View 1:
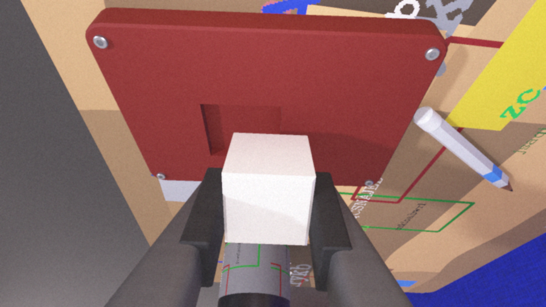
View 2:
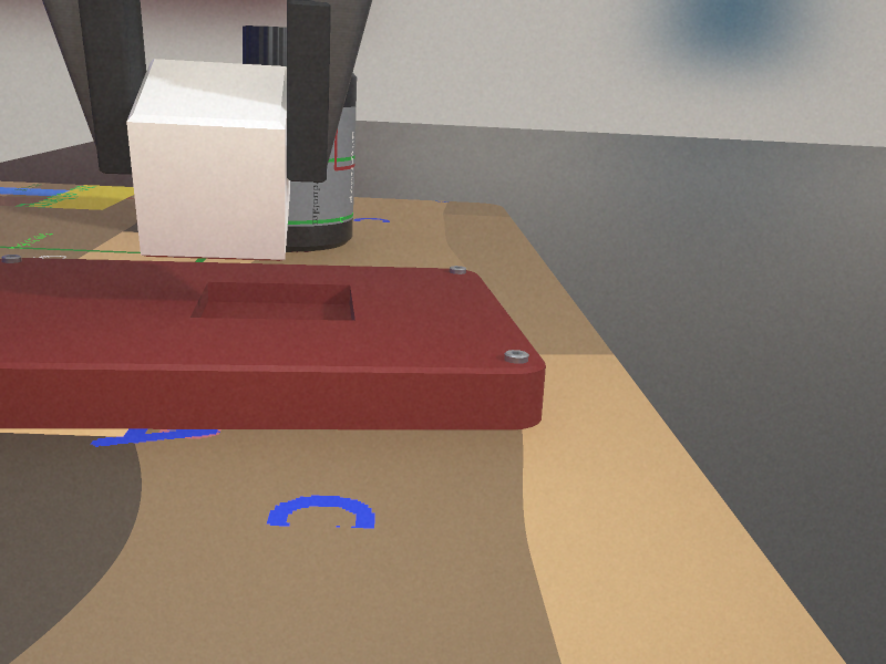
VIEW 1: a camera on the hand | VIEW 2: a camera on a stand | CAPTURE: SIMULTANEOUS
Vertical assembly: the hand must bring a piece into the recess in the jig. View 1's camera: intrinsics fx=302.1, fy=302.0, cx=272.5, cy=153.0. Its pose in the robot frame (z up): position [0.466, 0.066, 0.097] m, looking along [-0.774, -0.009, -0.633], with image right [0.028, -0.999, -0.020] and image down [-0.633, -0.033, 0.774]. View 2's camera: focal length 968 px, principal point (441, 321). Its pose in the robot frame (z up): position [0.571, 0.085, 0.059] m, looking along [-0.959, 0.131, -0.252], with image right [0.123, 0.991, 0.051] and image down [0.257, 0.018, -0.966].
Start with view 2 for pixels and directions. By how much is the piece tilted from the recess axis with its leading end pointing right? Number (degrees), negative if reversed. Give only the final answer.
1
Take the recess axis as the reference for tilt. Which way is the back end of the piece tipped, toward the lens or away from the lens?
Toward the lens
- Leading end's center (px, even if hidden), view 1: (269, 164)
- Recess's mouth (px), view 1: (243, 133)
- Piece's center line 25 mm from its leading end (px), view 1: (267, 204)
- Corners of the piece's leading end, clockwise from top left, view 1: (236, 134), (304, 136), (298, 191), (237, 189)
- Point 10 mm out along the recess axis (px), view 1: (241, 151)
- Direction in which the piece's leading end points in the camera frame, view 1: [0.01, -0.48, 0.88]
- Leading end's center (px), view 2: (220, 225)
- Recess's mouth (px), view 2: (276, 299)
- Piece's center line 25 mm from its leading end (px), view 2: (215, 110)
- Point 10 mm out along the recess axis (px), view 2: (277, 252)
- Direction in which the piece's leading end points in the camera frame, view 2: [-0.10, 0.80, 0.59]
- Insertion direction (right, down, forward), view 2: [-0.05, 0.97, 0.25]
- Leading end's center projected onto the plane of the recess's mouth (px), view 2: (220, 297)
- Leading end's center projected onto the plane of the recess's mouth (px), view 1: (270, 135)
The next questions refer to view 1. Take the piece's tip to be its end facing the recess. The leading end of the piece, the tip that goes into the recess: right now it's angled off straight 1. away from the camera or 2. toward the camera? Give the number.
1
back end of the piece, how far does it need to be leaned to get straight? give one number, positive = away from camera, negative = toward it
+22°
